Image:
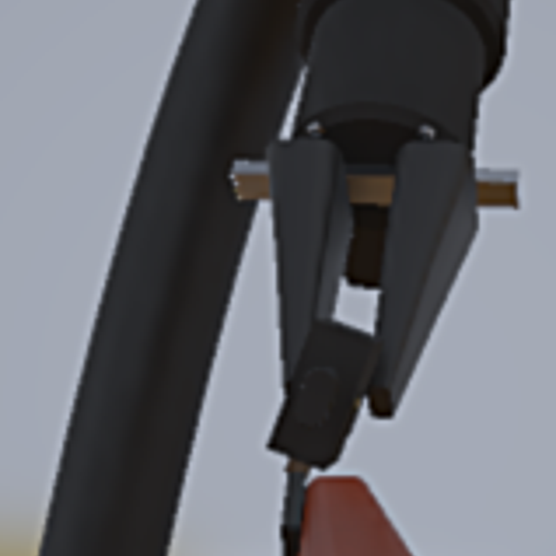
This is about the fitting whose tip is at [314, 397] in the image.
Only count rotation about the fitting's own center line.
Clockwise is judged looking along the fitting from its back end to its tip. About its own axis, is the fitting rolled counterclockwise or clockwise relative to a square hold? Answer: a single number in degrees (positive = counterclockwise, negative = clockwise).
19

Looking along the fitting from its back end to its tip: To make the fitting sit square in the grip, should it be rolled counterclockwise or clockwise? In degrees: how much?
19° clockwise

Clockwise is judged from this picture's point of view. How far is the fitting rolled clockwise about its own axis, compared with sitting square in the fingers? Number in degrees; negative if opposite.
19

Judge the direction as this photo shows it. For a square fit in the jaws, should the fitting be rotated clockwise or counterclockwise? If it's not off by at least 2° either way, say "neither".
Counterclockwise
